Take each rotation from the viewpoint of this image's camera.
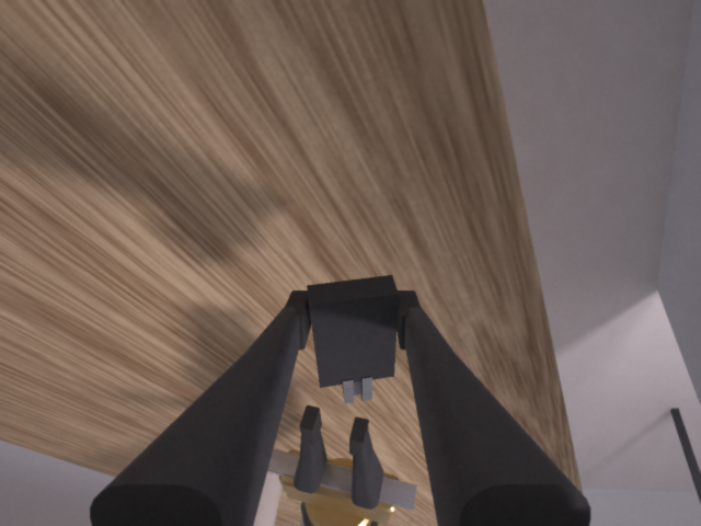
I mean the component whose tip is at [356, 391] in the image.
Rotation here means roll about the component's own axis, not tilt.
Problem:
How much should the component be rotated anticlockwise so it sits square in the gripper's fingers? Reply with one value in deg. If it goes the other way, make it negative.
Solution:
-10
